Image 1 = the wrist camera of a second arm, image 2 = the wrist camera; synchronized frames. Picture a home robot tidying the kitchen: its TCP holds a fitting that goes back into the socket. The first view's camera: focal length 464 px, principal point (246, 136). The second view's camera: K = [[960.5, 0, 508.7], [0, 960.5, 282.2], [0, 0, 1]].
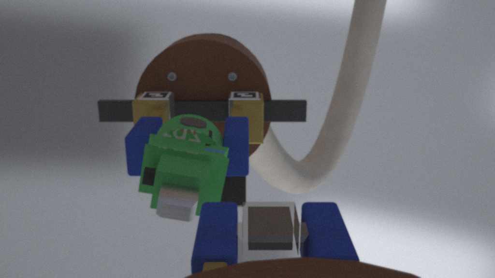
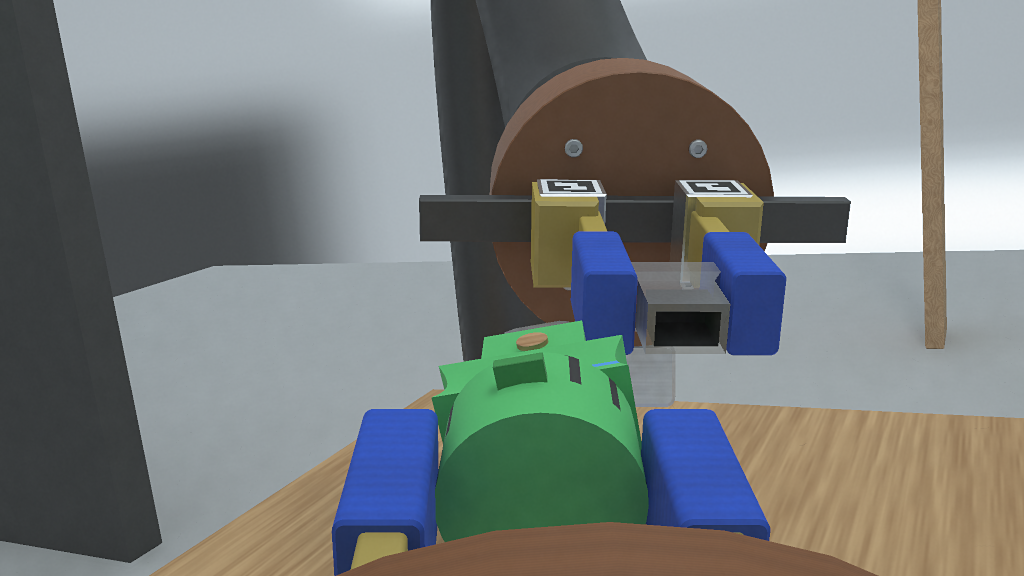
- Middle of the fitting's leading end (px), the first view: (175, 212)
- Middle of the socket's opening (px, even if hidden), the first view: (268, 217)
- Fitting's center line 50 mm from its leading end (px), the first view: (187, 154)
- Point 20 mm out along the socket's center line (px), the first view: (265, 190)
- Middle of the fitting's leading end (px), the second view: (539, 336)
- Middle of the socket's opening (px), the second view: (687, 329)
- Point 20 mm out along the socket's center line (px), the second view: (708, 370)
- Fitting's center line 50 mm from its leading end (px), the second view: (540, 466)
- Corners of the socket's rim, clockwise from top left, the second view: (656, 311), (721, 311), (718, 346), (653, 346)
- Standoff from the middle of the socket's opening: 0.0004 m
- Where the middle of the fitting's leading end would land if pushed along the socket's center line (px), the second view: (539, 335)
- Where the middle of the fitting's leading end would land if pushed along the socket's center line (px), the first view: (175, 213)
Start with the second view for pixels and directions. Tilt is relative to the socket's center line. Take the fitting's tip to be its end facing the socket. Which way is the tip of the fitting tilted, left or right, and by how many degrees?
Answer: Right, 3 degrees
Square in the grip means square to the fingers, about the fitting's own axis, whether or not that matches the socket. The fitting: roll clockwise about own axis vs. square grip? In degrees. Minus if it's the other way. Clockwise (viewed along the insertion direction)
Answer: -12
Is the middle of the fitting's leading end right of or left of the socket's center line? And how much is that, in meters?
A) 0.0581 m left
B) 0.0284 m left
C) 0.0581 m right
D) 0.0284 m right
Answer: B
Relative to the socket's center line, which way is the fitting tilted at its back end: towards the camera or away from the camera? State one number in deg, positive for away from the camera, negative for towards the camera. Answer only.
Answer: 0
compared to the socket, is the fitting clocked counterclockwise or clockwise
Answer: counterclockwise
